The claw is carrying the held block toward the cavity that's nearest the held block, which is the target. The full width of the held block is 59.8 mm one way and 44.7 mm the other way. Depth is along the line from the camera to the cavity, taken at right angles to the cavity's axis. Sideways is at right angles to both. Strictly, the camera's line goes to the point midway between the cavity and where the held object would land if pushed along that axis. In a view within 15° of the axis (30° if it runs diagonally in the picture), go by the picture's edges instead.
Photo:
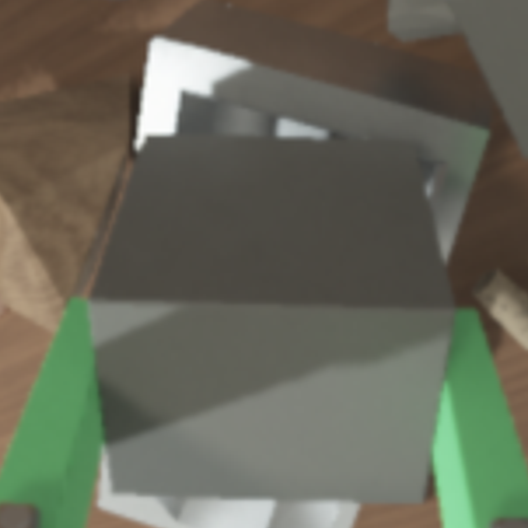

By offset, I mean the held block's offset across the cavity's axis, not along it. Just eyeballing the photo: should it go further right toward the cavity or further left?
It should go further right.
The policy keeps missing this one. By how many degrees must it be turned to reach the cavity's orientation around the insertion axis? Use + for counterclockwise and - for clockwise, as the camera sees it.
-10°
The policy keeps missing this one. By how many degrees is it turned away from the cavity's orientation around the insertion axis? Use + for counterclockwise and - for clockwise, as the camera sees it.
10°
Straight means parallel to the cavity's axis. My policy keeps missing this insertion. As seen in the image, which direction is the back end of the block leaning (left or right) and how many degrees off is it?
Right, 12 degrees
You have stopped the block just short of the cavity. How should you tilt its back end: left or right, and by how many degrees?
Left, 12°
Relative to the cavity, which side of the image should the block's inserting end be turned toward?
Right
